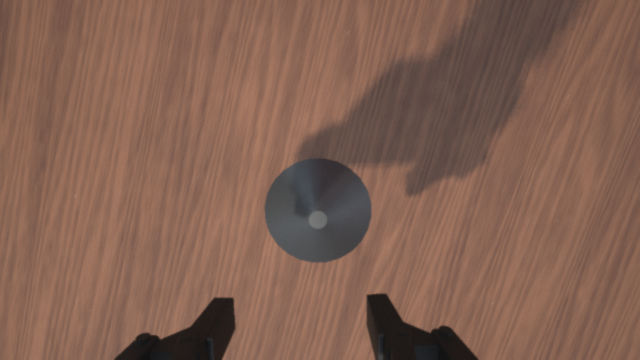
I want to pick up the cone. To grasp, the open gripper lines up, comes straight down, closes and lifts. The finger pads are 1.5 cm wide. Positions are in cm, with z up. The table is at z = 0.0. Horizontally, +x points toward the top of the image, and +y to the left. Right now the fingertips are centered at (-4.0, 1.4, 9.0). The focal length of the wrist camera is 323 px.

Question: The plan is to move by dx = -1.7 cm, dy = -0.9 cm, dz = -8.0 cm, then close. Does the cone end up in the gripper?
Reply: No.

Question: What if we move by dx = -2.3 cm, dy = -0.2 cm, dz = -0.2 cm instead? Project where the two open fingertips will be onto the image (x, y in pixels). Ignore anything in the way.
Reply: (241, 358) and (368, 355)

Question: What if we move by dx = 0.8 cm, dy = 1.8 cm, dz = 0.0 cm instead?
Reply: (191, 296) and (324, 293)

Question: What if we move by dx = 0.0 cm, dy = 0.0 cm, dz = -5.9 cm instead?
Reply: (259, 261) and (352, 258)
